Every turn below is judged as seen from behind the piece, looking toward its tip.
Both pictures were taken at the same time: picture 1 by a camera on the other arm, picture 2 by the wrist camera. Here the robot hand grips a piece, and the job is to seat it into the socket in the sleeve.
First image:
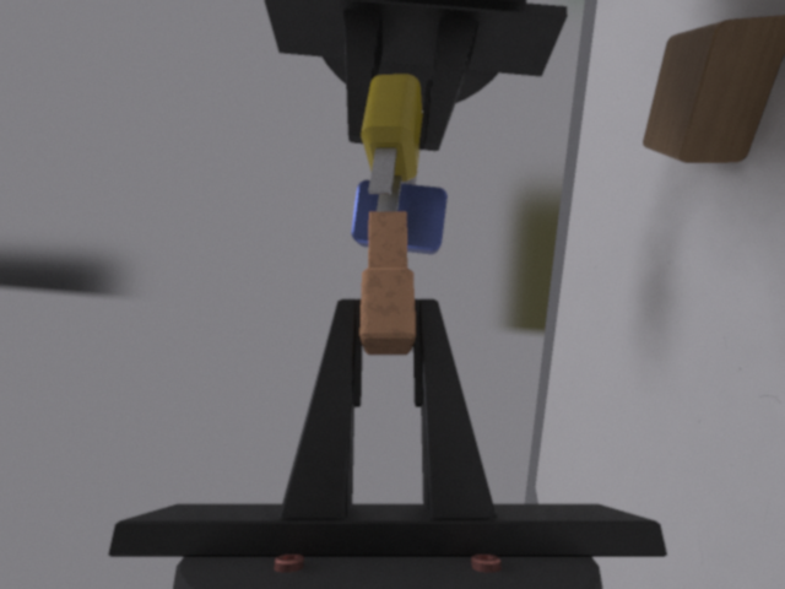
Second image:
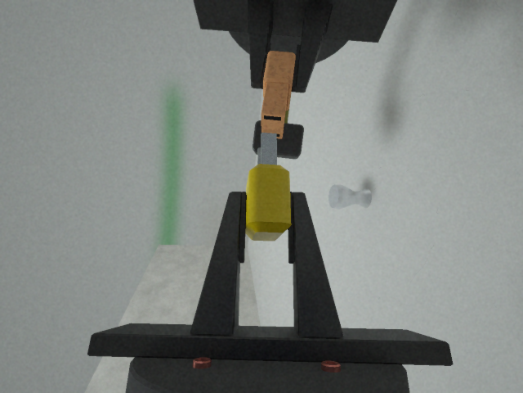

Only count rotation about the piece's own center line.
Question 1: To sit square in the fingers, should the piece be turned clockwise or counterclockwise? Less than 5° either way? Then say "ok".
counterclockwise
